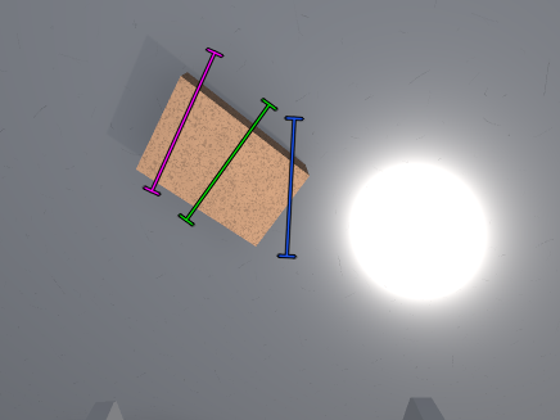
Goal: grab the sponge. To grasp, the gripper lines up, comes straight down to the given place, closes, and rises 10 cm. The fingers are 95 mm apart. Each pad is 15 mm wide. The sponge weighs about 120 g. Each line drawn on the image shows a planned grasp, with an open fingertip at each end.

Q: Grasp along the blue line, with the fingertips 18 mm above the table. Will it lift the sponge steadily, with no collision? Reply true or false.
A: false
